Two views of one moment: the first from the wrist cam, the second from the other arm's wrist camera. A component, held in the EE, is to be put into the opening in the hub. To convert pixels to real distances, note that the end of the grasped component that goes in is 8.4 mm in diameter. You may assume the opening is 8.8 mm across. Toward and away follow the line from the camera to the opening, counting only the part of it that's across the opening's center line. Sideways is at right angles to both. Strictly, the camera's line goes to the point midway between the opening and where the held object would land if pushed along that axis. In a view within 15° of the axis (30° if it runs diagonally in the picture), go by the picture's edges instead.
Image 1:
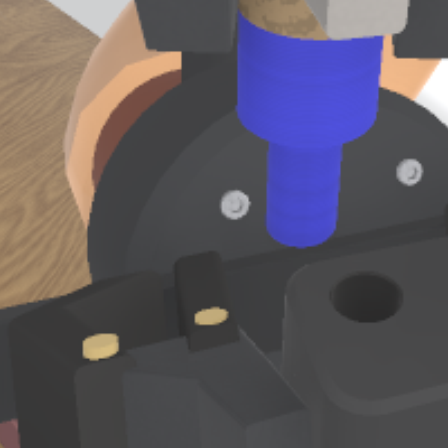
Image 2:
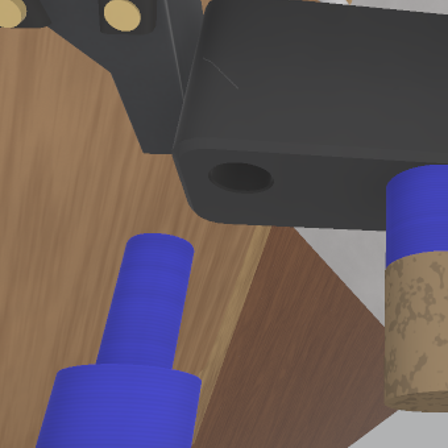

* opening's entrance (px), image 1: [366, 296]
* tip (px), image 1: [301, 225]
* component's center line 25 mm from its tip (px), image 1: [311, 43]
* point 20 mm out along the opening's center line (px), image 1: [379, 167]
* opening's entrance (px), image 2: [241, 178]
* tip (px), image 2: [161, 245]
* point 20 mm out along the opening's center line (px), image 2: [220, 314]
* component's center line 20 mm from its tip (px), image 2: [124, 410]
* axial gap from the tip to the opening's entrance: 11.7 mm
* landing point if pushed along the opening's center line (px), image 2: [178, 168]
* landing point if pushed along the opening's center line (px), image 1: [296, 299]
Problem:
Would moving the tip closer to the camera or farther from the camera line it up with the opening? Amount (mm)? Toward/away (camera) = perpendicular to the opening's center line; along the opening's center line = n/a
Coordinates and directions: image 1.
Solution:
farther, 1.2 mm
